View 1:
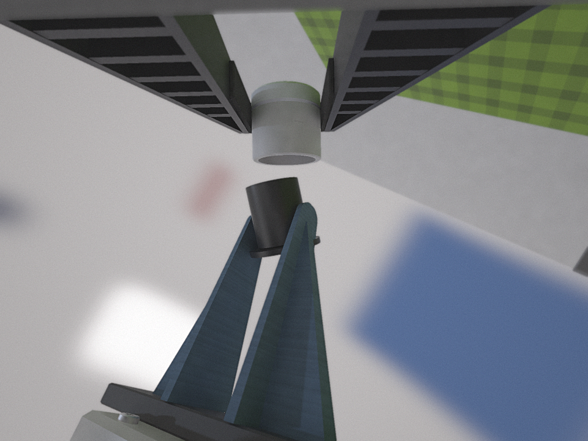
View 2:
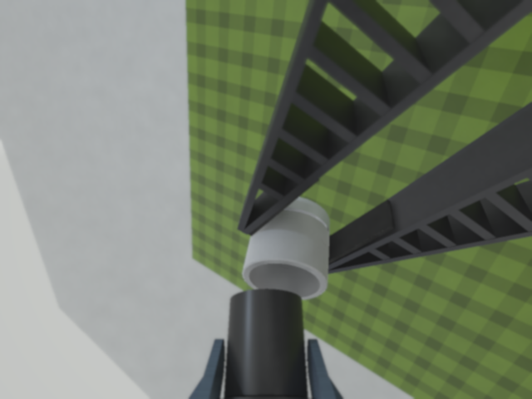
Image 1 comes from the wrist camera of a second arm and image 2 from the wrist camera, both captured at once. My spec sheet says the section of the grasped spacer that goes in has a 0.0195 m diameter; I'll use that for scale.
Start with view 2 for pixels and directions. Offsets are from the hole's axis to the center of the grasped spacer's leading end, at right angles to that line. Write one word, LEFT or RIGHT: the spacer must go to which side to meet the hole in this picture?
RIGHT
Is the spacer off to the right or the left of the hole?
It's off to the left.
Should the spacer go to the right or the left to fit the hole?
It should go to the right.
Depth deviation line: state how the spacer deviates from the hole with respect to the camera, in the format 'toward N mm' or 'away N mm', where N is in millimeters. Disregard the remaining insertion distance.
toward 4.1 mm
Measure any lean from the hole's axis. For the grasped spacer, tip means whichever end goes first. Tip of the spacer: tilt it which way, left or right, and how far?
9° to the right
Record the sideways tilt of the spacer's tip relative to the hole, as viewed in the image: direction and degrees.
Left, 9°
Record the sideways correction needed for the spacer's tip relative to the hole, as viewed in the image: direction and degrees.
Right, 9°
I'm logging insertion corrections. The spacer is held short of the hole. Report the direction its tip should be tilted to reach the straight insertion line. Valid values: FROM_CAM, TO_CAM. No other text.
FROM_CAM
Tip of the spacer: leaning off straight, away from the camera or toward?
Toward
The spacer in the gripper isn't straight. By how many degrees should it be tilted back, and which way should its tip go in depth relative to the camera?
6°, tip away from the camera
